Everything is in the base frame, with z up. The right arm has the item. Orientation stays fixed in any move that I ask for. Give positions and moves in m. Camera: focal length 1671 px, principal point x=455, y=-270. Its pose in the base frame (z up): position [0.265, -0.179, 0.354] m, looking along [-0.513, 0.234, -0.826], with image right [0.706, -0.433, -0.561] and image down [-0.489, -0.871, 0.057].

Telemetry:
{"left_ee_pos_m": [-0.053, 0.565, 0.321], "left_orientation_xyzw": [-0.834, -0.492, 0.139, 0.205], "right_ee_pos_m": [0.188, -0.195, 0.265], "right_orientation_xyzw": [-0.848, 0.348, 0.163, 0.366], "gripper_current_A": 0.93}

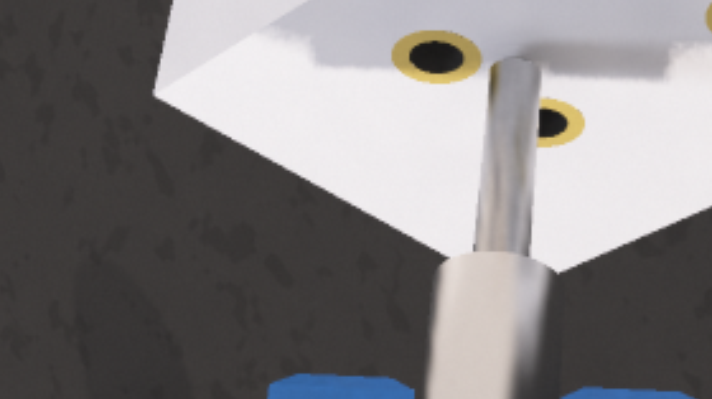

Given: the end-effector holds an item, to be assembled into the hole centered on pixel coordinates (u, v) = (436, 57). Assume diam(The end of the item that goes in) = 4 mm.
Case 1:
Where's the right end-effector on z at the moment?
0.265

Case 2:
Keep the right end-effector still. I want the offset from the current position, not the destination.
[0.000, 0.000, 0.000]

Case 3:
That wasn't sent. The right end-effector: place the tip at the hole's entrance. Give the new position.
[0.183, -0.192, 0.267]

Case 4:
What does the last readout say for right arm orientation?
[-0.848, 0.348, 0.163, 0.366]
